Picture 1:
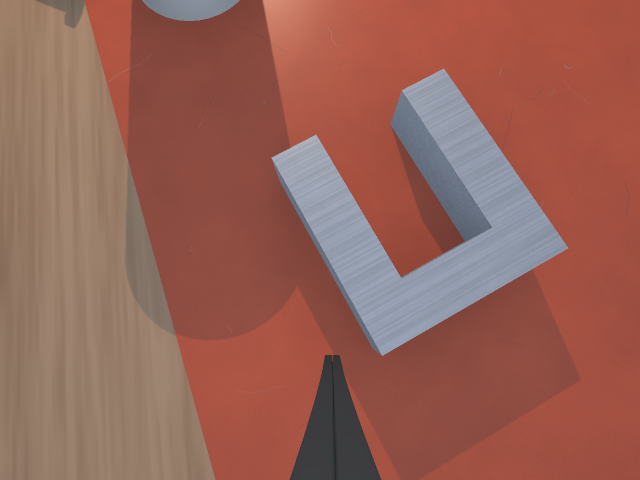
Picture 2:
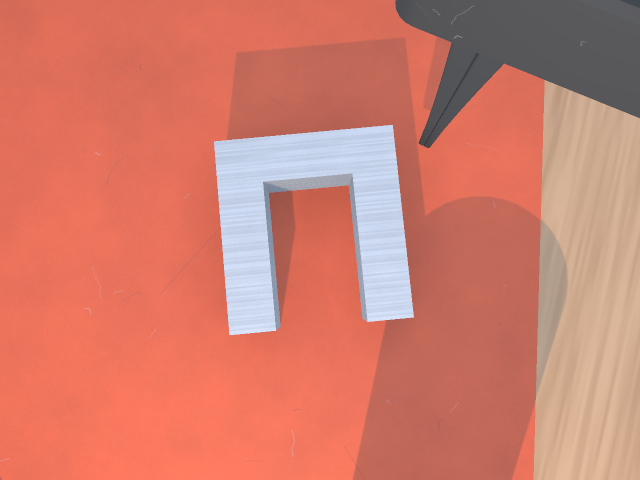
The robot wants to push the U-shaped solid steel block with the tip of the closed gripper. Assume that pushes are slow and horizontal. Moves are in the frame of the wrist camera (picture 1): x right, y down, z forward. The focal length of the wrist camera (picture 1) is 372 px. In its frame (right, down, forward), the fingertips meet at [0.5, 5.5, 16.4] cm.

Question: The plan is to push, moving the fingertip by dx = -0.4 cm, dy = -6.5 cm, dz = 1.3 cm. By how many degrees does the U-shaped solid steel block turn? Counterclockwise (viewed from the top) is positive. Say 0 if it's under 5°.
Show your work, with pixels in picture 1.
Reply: The push goes from [332, 365] to [322, 219].
In picture 1, it goes mostly up.
The center of mass is at [415, 223].
The push's line passes left of the center of mass.
Pushing up, left of the center of mass, turns it clockwise.
Answer: -12

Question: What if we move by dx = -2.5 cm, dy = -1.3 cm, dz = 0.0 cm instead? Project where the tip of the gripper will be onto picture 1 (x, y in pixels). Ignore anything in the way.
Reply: [274, 335]

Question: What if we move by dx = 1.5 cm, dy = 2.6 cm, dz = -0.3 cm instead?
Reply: [367, 427]

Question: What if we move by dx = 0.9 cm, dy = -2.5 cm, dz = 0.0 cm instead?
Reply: [351, 308]

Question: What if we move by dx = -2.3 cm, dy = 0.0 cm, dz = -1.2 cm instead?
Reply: [277, 374]
